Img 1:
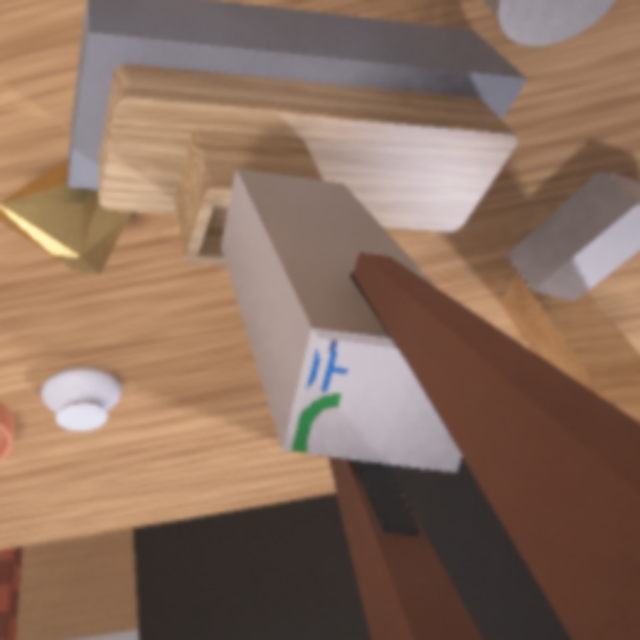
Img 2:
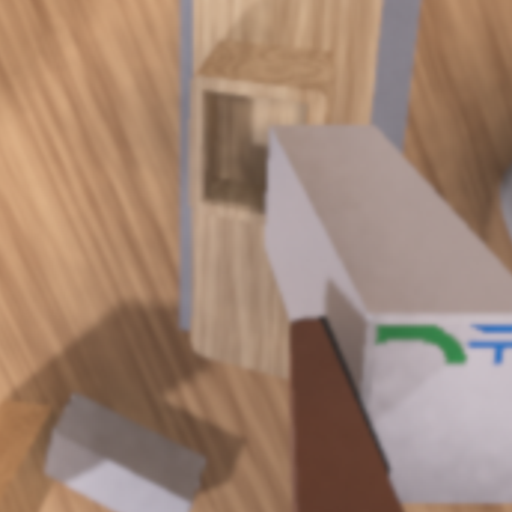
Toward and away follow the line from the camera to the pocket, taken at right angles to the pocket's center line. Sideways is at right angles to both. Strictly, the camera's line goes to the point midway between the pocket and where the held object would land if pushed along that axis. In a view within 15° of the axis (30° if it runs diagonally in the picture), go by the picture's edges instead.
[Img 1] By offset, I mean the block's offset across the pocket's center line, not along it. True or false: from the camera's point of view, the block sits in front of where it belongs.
True
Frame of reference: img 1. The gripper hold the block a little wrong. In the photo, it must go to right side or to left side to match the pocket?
Left side
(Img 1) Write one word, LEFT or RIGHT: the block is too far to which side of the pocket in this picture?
RIGHT
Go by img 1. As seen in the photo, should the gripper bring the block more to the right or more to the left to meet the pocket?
It should bring it more to the left.
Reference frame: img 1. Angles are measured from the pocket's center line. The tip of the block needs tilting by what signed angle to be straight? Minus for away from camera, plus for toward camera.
+21°
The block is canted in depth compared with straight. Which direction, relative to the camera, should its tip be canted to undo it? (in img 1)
Toward the camera
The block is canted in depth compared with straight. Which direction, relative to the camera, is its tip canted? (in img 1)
Away from the camera
